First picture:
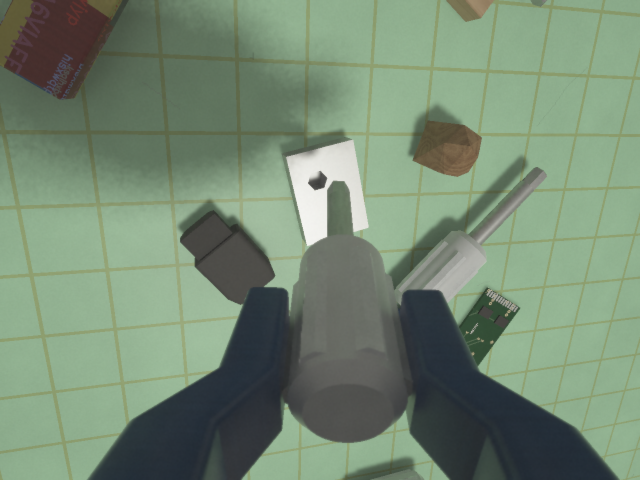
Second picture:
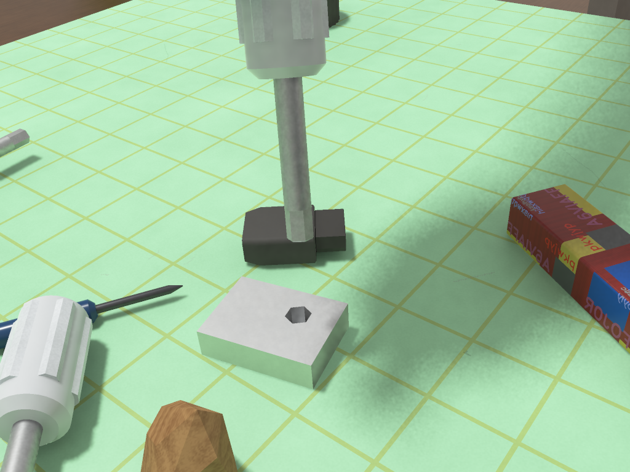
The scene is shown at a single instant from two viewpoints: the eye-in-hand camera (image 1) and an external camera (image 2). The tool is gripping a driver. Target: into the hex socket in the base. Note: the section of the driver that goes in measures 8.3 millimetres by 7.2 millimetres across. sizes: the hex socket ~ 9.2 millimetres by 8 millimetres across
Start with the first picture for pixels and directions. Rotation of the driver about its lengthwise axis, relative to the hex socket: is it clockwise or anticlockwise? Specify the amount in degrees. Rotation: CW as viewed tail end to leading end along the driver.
clockwise, 11 degrees
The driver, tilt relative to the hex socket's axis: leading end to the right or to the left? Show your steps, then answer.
Leading end at (338, 189)
50 mm back along its center line: (341, 266)
If it were straight, that would be at (393, 228)
The difference has a component of 46.4 px to the left
At about 3.47 px/mm, that's 46.4 / 3.47 = 13.4 mm
Its tail end leans asin(13.4 / 50) = 16° that way, so its leading end points to the right
Answer: right
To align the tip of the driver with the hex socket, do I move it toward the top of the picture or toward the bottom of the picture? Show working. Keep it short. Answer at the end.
Leading end at (338, 189), hex socket at (317, 180)
Gap along the axis ≈ 32.9 mm
Pushed straight in, it lands at (316, 173)
Its miss has a component of 7.5 px toward the top of the picture
Scale that way ≈ 2.25 px/mm
Offset = 7.5 / 2.25 = 3.3 mm
Answer: down
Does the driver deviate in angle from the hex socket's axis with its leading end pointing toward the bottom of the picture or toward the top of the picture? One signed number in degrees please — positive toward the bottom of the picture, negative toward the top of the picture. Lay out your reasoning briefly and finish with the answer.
Leading end at (338, 189)
50 mm back along its center line: (341, 266)
If it were straight, that would be at (393, 228)
The difference has a component of 37.6 px toward the bottom of the picture
At about 3.45 px/mm, that's 37.6 / 3.45 = 10.9 mm
Its tail end leans asin(10.9 / 50) = 13° that way, so its leading end points toward the top of the picture
Answer: -13
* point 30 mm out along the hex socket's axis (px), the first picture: (337, 196)
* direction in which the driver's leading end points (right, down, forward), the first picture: [0.02, -0.53, 0.85]
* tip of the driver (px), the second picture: (300, 239)
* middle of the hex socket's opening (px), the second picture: (298, 314)
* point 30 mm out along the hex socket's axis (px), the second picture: (291, 244)
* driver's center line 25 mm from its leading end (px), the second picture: (294, 158)
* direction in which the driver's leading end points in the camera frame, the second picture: [0.07, 0.96, 0.27]
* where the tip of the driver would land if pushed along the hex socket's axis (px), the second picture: (307, 317)
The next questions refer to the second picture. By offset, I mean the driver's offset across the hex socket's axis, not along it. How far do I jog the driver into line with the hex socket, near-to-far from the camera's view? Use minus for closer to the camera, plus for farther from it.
+1.7 mm
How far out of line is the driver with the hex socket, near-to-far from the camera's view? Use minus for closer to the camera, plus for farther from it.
-1.7 mm
